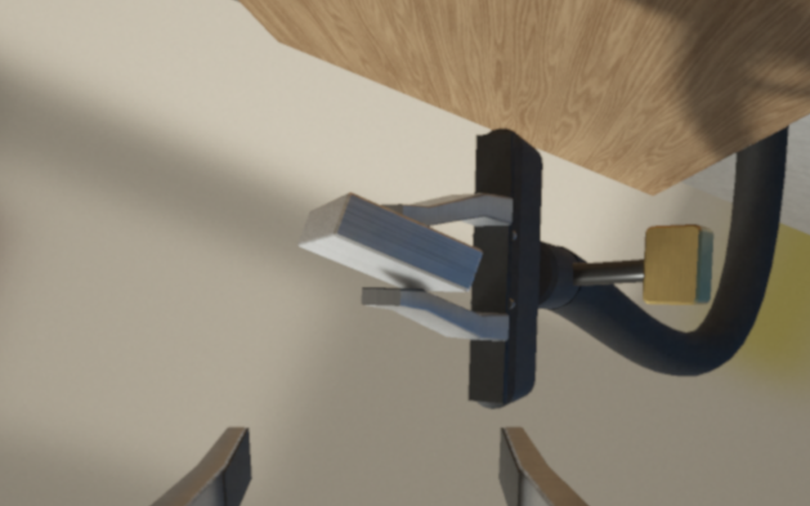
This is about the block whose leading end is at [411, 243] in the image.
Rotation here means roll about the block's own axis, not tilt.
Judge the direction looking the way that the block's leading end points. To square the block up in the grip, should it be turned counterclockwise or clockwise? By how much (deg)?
Clockwise, 19°
